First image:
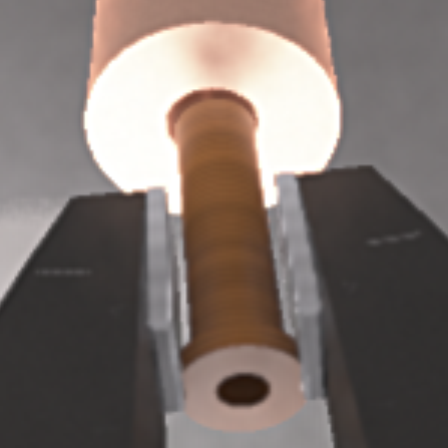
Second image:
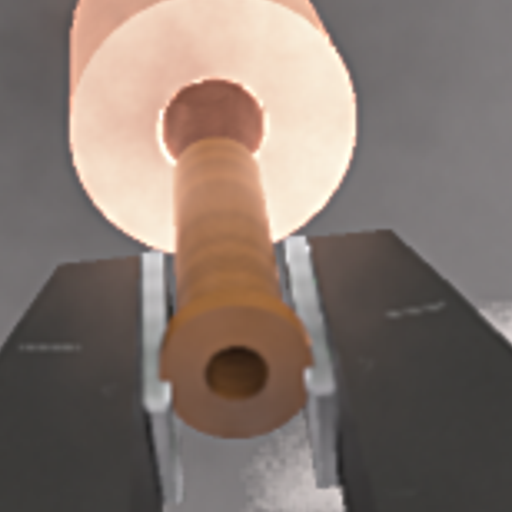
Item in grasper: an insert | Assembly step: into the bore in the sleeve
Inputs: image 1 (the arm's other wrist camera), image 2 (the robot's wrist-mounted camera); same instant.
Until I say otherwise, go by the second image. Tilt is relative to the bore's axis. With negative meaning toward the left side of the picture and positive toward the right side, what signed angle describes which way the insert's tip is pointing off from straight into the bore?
+3°
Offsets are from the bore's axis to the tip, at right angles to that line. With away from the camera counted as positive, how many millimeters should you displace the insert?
-2.5 mm
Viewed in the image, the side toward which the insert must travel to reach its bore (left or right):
Right
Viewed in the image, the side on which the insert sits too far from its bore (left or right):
Left
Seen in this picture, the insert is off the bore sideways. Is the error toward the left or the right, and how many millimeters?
Toward the left, 0.6 mm
